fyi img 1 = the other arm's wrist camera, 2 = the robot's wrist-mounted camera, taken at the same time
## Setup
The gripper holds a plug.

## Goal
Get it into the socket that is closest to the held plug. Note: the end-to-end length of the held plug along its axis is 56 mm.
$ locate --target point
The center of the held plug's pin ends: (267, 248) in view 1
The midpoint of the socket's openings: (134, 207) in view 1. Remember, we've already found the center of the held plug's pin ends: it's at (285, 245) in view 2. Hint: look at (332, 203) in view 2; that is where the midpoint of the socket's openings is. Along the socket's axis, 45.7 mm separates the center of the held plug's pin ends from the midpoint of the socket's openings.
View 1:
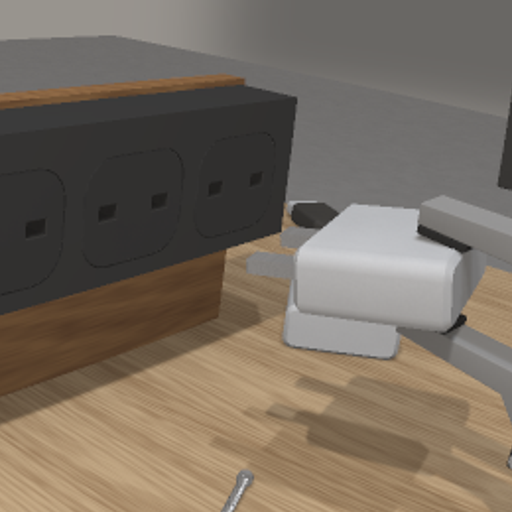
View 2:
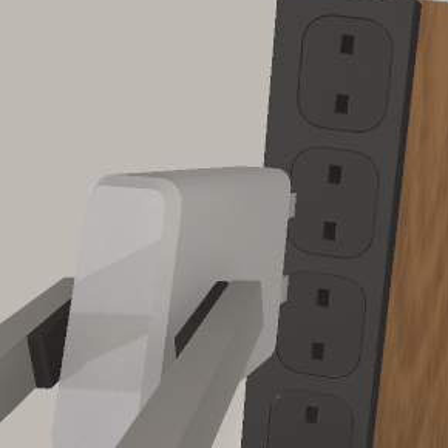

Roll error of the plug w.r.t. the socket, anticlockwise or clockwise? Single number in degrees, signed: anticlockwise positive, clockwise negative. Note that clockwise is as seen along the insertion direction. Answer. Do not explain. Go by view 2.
5
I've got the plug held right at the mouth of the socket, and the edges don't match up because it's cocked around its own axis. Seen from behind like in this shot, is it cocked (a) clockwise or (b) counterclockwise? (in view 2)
b
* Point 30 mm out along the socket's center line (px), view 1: (212, 235)
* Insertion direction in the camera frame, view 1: [-0.72, -0.21, 0.67]
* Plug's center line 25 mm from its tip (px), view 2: (229, 268)
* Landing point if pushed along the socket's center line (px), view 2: (333, 191)
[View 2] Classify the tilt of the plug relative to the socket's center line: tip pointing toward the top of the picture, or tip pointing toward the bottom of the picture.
Down
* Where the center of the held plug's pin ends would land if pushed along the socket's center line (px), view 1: (145, 205)
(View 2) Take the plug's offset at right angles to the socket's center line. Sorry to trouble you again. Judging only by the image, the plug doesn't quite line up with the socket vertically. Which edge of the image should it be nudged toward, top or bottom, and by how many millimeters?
Bottom, 4.3 mm
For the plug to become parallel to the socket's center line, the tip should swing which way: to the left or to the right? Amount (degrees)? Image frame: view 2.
6° left
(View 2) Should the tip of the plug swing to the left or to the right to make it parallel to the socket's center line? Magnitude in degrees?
6° left
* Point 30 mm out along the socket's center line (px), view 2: (304, 236)
